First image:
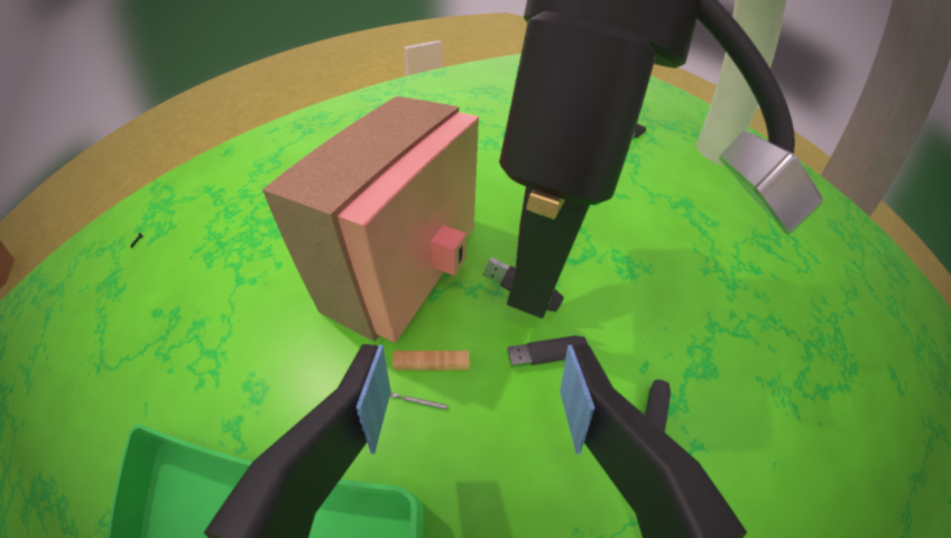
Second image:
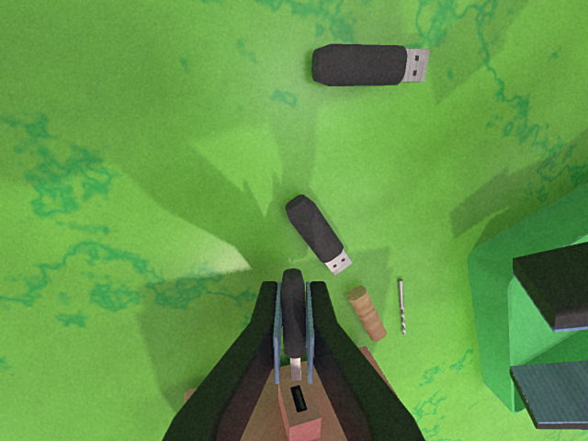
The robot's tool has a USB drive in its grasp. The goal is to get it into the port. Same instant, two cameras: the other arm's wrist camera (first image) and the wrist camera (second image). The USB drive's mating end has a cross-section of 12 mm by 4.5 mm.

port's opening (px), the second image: [298, 398]
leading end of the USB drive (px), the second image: [296, 370]
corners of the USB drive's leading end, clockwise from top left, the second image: [291, 361], [300, 360], [301, 380], [291, 381]
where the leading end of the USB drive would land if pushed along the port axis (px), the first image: [460, 256]
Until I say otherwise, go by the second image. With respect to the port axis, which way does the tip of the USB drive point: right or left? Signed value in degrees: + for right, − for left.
+2.6
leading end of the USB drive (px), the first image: [486, 266]
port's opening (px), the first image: [460, 254]
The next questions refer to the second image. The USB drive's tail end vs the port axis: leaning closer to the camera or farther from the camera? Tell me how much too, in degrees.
10.9 degrees farther
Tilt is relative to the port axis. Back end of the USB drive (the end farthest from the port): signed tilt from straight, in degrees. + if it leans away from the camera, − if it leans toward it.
10.9°
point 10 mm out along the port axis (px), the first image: [475, 260]
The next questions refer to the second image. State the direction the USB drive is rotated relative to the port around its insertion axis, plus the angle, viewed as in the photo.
clockwise, 15.8°
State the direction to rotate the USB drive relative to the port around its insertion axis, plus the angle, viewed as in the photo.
counterclockwise, 15.8°
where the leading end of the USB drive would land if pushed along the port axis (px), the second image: [295, 393]
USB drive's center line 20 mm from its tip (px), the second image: [294, 332]
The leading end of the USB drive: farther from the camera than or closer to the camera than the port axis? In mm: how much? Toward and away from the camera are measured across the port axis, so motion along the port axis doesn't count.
2 mm farther
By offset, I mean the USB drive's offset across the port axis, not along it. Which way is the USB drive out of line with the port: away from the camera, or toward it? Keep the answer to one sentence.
It is out of line away from the camera.
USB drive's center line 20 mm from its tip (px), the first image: [517, 282]
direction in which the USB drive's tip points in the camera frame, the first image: [-0.88, -0.46, 0.11]
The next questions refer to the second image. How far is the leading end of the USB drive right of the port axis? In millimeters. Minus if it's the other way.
-1
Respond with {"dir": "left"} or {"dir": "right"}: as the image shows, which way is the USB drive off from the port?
{"dir": "left"}
